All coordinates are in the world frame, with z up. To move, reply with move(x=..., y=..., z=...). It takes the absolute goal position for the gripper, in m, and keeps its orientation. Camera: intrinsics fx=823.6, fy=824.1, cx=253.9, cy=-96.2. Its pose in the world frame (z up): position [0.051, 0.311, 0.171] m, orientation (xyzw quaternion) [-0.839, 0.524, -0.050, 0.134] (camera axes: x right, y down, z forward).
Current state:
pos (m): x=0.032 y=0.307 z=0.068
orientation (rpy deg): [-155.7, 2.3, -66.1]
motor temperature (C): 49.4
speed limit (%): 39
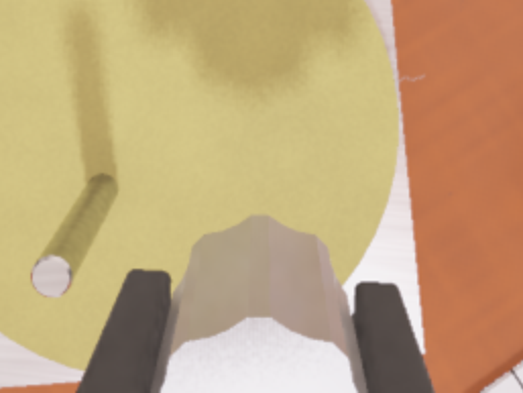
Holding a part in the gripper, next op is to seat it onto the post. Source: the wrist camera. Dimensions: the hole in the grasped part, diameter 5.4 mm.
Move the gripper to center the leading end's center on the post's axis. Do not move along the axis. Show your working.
Now at x=0.032 y=0.307 z=0.068
Move by x=-0.009 y=0.023 z=0.001
x: 0.032 - 0.009 = 0.023
y: 0.307 + 0.023 = 0.330
z: 0.068 + 0.001 = 0.069
Final answer: move(x=0.023, y=0.330, z=0.069)
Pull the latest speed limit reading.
39%
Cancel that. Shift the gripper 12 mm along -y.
move(x=0.032, y=0.295, z=0.068)
